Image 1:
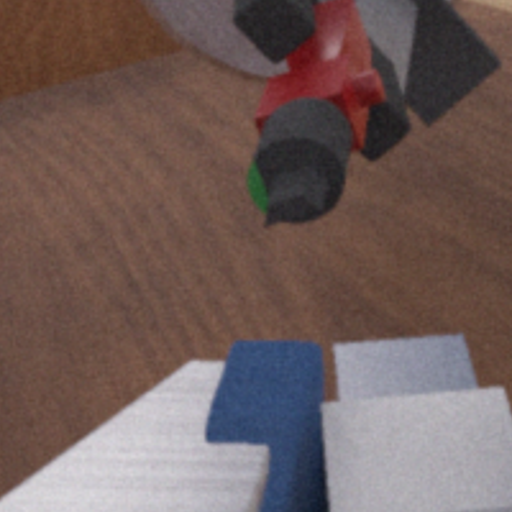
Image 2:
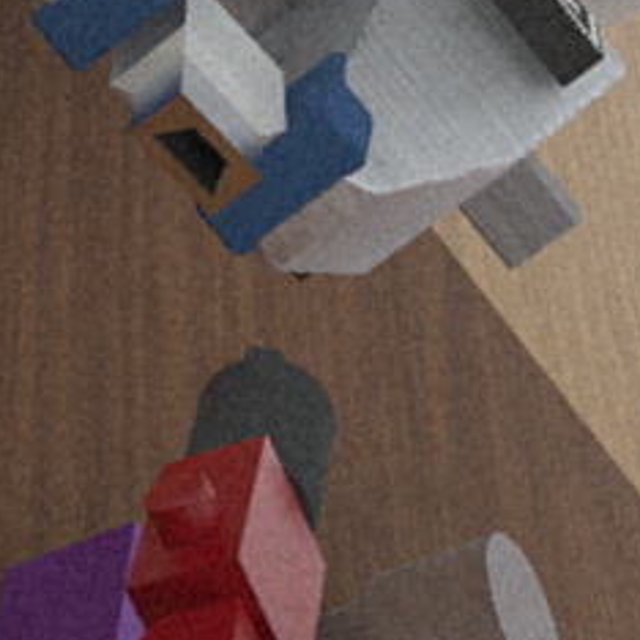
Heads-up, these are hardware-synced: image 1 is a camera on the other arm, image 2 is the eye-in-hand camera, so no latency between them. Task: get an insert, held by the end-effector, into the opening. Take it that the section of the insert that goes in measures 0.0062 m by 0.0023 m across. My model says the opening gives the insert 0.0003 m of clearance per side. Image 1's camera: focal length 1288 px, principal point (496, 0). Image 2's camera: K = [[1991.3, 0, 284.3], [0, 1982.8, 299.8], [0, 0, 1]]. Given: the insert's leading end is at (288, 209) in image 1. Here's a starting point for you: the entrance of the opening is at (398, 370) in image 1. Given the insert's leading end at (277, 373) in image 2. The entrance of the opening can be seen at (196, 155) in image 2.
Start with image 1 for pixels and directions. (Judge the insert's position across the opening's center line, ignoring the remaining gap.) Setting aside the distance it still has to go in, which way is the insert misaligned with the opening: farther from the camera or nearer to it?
Nearer
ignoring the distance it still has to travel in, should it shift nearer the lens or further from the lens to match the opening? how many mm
further from the lens, 2.3 mm
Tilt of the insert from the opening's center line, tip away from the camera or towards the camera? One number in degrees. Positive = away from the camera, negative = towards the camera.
-3
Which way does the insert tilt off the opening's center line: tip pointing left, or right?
left
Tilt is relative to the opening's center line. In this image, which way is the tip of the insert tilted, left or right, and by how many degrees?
Left, 8 degrees
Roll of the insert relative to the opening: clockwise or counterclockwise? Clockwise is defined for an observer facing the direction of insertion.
clockwise
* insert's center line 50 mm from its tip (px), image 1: (329, 52)
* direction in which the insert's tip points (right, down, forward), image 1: [0.04, 0.27, -0.96]
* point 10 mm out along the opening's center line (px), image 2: (194, 210)
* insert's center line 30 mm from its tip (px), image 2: (224, 602)
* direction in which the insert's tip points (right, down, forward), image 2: [0.10, -0.44, 0.89]
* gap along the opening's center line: 26.5 mm
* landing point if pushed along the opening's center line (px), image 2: (271, 209)
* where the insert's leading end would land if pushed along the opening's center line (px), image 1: (298, 363)
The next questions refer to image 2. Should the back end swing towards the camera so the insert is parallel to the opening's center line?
no
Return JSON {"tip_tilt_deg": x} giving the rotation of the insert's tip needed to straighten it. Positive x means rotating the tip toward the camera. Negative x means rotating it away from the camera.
{"tip_tilt_deg": 4}
